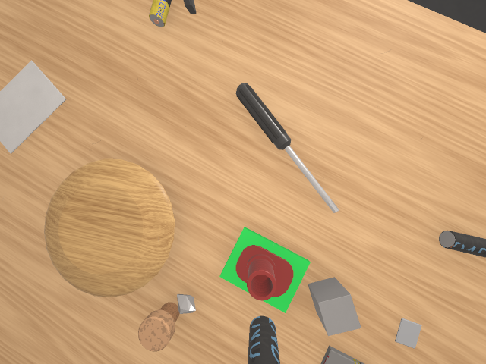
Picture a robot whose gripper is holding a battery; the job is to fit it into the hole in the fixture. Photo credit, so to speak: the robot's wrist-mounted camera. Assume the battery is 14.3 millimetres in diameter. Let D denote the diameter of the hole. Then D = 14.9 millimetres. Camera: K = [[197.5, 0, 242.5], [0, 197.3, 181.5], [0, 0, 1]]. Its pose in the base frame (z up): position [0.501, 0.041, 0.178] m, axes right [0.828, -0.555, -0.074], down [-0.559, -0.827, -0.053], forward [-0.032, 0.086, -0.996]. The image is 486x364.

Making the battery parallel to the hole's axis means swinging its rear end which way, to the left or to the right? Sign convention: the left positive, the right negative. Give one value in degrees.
0
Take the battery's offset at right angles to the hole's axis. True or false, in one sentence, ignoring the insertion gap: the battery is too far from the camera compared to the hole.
True, it is too far from the camera.
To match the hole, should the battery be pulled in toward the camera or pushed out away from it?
Pulled in
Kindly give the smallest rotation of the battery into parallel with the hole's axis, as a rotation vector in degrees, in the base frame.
[-2, 1, 0]
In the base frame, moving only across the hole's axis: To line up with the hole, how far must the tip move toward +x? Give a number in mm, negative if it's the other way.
+6.2
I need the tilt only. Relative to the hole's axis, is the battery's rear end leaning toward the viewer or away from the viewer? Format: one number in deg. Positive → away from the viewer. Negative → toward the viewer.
+2
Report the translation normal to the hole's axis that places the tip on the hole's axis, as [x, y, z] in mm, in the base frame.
[6.2, 9.2, 0.0]
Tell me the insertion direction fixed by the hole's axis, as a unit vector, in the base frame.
[0.00, 0.00, -1.00]
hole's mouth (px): (261, 285)
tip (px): (262, 328)
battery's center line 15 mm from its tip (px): (263, 351)
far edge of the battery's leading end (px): (263, 341)
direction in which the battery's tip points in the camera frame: [0.07, 0.01, 1.00]
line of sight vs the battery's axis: 36°
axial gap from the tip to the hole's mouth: 25.8 mm
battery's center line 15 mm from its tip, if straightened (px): (263, 350)
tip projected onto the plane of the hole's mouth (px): (261, 302)
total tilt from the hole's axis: 2°
